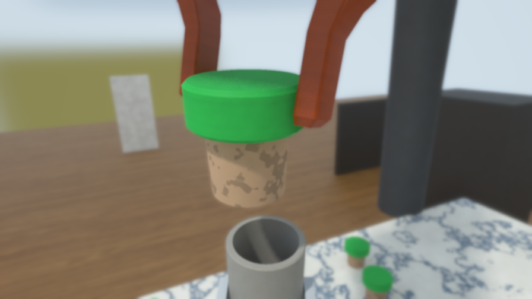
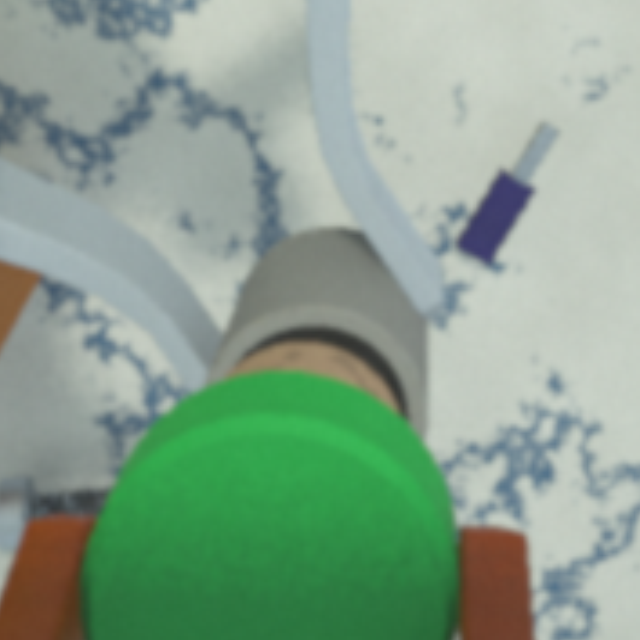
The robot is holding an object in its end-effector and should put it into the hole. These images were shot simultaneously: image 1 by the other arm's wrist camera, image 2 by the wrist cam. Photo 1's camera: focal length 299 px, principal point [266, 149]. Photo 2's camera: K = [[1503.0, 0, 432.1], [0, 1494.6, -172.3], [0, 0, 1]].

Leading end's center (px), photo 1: [248, 186]
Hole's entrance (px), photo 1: [265, 239]
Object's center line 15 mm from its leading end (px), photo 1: [247, 133]
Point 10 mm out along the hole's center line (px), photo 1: [265, 212]
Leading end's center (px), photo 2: [301, 443]
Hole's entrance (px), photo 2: [313, 419]
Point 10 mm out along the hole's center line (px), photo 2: [305, 461]
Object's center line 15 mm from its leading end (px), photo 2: [285, 521]
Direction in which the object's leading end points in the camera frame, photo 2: [0.00, -0.02, 1.00]
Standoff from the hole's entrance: 22.2 mm
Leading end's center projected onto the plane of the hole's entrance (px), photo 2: [319, 354]
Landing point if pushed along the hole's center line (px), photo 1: [250, 252]
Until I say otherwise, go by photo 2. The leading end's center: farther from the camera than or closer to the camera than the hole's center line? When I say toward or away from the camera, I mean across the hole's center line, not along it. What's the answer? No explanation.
Closer
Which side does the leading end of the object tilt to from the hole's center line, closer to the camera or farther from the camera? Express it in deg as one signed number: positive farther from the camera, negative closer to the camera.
0
